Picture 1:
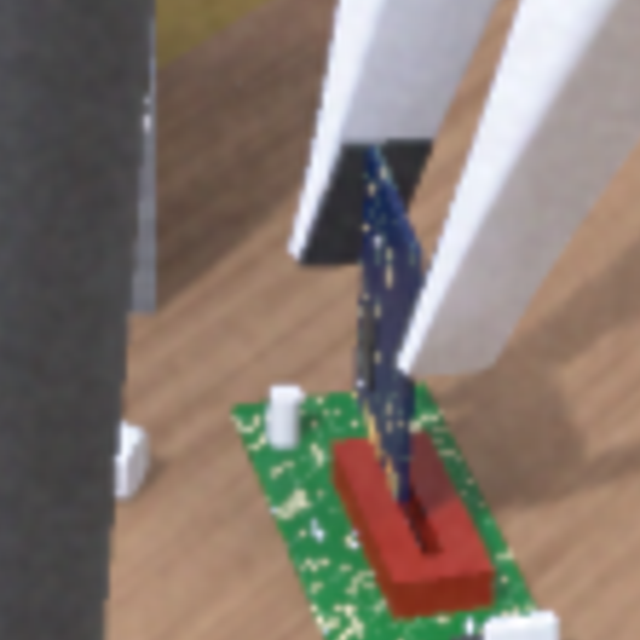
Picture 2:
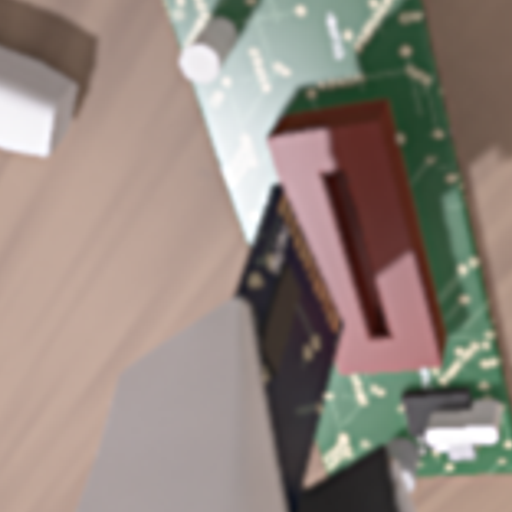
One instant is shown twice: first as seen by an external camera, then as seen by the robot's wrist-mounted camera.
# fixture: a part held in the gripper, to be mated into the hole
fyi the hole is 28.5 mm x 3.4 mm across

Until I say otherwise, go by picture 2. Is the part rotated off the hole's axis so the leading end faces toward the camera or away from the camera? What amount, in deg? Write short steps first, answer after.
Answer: If it were straight, the part would be seen about 36° from end-on
It's seen about 45° from end-on
Its tail end leans 45 - 36 = 9° away from the camera, so its leading end points toward the camera
Answer: 9° toward

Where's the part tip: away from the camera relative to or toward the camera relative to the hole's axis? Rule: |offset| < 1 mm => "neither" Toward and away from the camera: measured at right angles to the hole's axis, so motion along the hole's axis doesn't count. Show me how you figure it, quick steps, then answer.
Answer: Picture 2: leading end at (310, 256), hole at (357, 259)
Picture 1: leading end at (380, 448), hole at (411, 504)
Let g be the gap along the axis, d the offset away from picture 2's camera, and s the offset to the right in picture 2
s ≈ -6.3 mm
In picture 2 it looks 1.8 mm out along the axis: 0.58 g + 0.82 d + 0.03 s = 1.8
In picture 1 it looks 8.7 mm out along the axis: 0.83 g - 0.53 d - 0.16 s = 8.7
Solving: g = 7.5 mm, d = -2.8 mm
Answer: Toward

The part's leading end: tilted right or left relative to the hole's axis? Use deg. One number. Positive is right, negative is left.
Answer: -4

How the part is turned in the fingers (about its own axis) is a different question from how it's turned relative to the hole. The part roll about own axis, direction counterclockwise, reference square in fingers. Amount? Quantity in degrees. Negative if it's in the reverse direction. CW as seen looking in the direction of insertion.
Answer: -17

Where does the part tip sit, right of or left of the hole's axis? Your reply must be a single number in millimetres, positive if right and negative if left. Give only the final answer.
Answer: -6.3

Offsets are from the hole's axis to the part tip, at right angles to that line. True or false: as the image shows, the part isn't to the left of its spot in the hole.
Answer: False
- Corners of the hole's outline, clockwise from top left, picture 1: (378, 457), (398, 454), (444, 552), (423, 555)
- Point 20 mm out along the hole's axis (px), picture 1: (414, 397)
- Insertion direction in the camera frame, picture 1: [-0.06, 0.89, 0.45]
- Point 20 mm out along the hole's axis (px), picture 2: (327, 342)
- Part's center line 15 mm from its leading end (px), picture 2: (287, 335)
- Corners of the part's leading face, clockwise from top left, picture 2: (271, 182), (282, 180), (345, 323), (334, 324)
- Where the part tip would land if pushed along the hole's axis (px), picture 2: (322, 228)
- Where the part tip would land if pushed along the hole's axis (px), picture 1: (379, 487)

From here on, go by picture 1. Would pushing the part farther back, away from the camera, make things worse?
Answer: Yes

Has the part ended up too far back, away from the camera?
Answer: Yes
